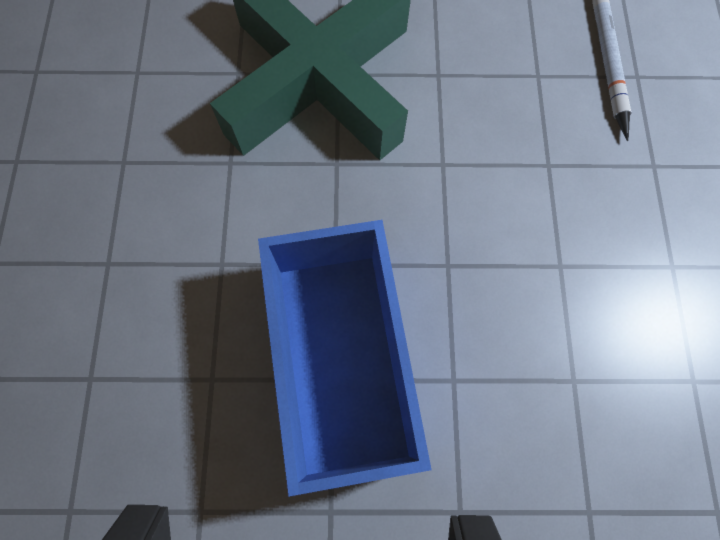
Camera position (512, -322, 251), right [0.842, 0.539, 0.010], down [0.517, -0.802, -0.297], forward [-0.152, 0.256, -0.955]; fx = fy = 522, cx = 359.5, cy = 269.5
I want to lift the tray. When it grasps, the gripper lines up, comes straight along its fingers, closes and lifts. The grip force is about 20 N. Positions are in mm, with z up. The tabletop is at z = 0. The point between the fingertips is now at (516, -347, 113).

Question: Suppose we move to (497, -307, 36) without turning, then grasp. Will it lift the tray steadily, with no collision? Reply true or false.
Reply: true

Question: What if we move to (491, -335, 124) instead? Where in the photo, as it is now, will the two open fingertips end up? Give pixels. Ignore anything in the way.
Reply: (104, 427) and (389, 436)
